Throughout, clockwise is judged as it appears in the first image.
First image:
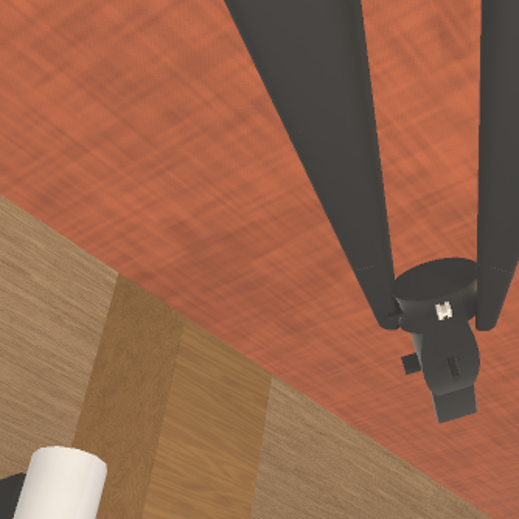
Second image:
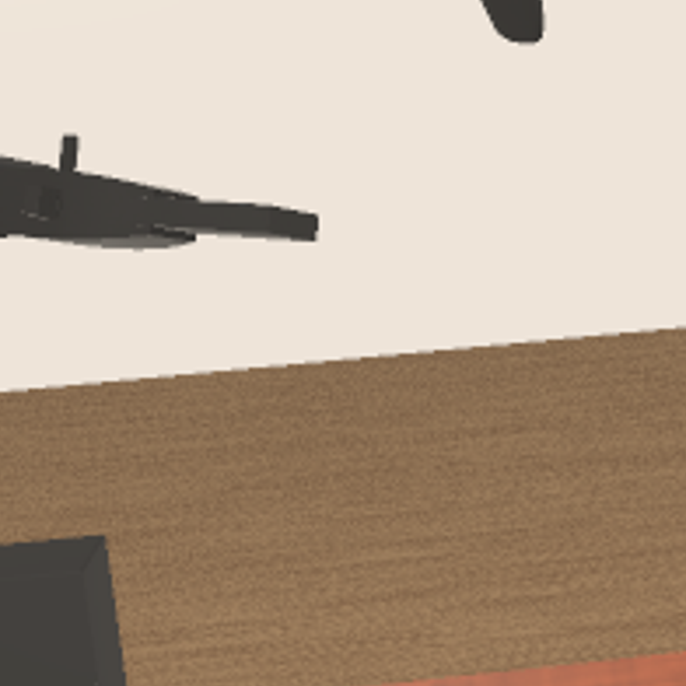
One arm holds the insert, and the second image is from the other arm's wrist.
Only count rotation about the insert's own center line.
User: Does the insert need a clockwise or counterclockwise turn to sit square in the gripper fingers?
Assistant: Clockwise
